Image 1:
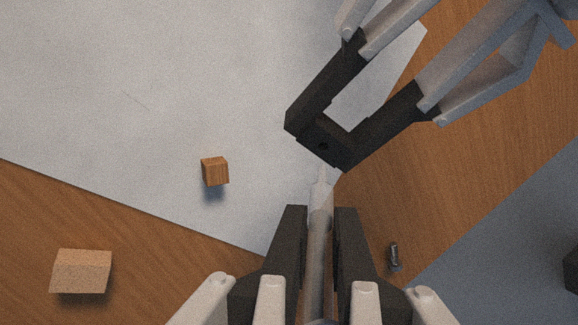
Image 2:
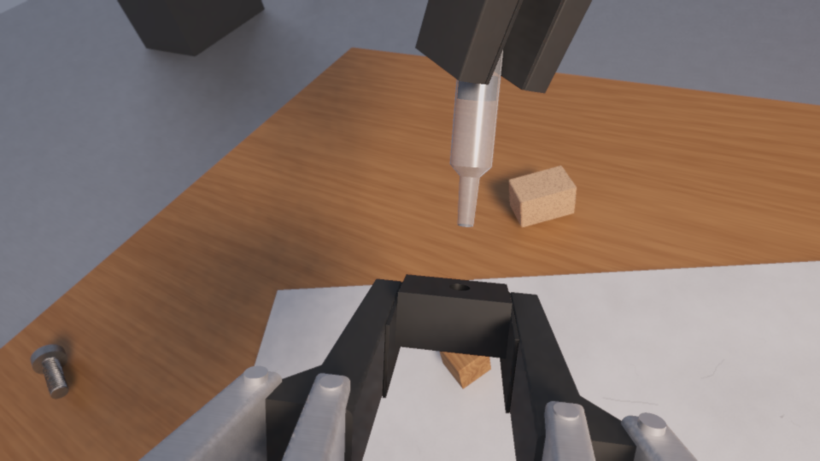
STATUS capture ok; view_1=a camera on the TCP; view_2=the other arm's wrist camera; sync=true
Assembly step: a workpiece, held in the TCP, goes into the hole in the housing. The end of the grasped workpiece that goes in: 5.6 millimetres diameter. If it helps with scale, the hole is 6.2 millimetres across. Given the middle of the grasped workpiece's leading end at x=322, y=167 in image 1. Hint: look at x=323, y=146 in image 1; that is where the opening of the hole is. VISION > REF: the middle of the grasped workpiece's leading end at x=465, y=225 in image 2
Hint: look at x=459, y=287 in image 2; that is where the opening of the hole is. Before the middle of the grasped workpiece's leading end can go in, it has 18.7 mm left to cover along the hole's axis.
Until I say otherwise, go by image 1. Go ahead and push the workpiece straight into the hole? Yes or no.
Yes. It's lined up and straight, so slide it straight in.

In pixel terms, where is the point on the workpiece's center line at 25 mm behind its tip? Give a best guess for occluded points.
x=321, y=200

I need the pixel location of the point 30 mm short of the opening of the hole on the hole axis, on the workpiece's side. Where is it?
x=321, y=181

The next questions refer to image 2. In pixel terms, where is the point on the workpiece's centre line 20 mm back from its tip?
x=471, y=155

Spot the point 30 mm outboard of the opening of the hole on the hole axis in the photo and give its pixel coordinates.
x=468, y=186

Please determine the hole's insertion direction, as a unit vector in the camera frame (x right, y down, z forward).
[-0.06, 0.98, 0.20]

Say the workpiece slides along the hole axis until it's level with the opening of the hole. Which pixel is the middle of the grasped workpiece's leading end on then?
x=459, y=287

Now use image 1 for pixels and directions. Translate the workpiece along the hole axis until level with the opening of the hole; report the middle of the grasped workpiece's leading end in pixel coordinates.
x=323, y=146
